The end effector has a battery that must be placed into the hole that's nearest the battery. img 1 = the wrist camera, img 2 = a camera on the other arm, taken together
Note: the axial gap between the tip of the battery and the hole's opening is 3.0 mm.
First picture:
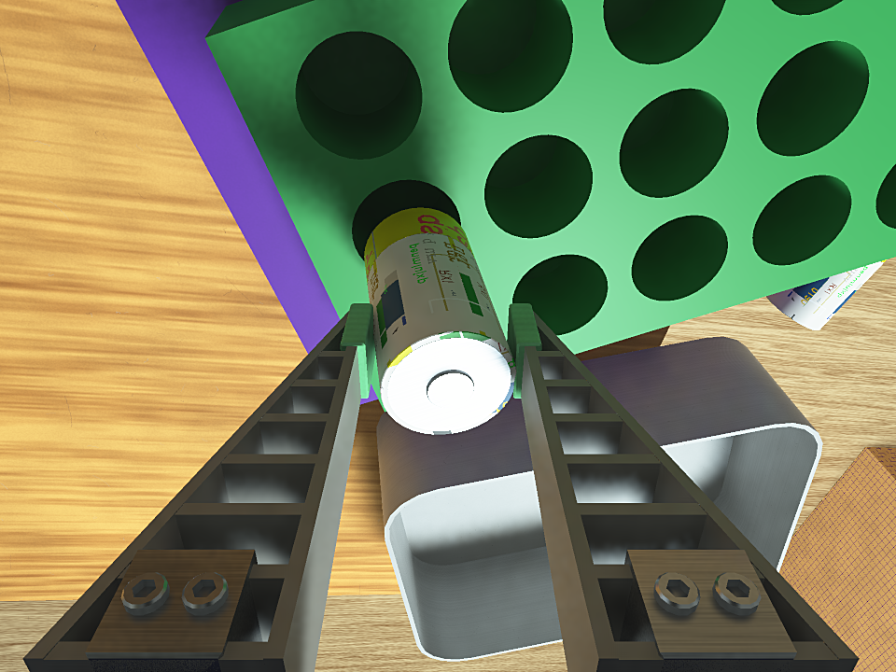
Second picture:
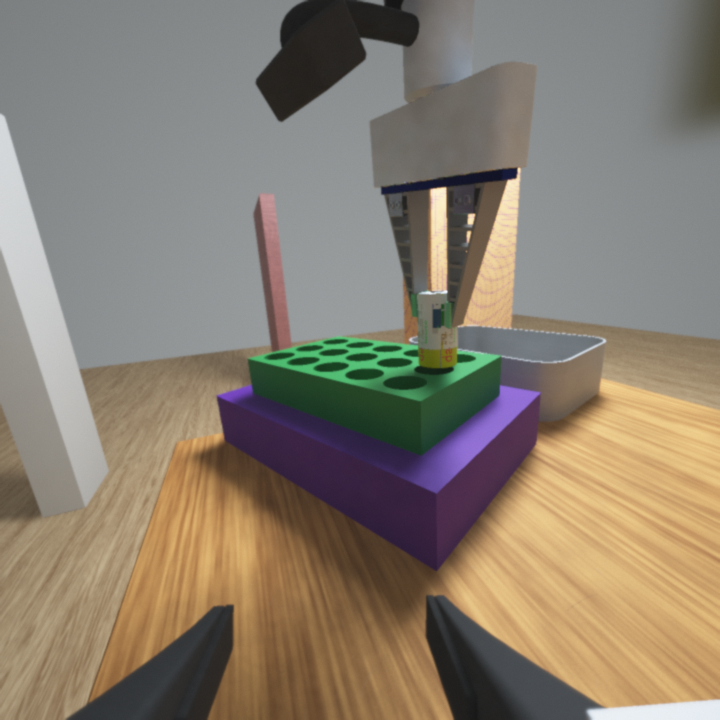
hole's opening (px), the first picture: (407, 231)
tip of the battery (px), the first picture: (417, 255)
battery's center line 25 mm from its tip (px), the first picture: (428, 300)
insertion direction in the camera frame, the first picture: [-0.14, -0.60, 0.79]
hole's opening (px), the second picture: (433, 369)
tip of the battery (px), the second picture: (437, 363)
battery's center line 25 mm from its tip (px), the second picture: (437, 335)
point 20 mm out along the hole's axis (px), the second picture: (433, 346)
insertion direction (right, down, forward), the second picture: [0.06, 0.96, 0.26]
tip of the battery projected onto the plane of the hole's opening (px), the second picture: (437, 366)
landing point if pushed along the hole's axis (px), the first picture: (416, 250)

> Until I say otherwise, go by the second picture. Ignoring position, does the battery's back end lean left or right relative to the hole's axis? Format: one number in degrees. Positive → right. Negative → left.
0

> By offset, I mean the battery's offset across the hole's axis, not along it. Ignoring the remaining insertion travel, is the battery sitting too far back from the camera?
Yes.

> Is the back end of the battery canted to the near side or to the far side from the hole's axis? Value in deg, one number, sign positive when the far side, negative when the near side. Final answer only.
1

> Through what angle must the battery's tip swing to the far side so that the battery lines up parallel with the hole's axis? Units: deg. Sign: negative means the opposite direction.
1

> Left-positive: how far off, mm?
-3 mm

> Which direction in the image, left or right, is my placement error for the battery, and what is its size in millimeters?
Right, 3 mm
